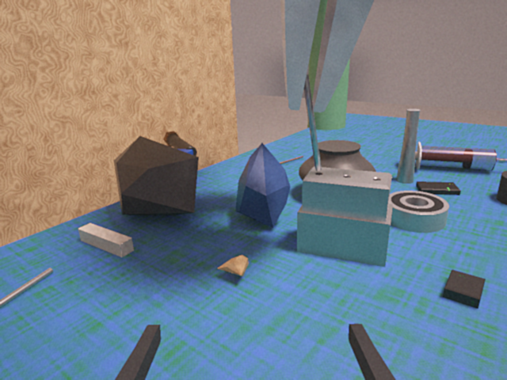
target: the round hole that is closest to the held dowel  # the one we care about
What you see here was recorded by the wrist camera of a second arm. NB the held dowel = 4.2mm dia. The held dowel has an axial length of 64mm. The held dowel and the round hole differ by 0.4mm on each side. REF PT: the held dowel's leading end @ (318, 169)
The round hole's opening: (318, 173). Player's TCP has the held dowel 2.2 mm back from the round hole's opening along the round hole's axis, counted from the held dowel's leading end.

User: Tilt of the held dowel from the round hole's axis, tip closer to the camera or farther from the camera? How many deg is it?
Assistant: farther, 4°

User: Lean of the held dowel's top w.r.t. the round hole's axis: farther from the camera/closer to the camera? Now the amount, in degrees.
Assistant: closer, 4°

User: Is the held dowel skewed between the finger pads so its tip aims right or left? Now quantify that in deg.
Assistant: right, 17°
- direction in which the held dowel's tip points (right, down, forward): [0.20, 0.89, 0.40]

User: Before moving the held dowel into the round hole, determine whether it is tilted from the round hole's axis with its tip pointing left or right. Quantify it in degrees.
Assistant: right, 9°

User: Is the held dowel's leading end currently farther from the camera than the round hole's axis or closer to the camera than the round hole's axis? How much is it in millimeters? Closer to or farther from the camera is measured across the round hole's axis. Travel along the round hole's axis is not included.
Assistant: farther, 2.1 mm
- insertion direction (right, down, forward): [0.04, 0.93, 0.38]
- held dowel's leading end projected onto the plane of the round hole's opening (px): (318, 172)
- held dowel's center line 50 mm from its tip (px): (308, 97)
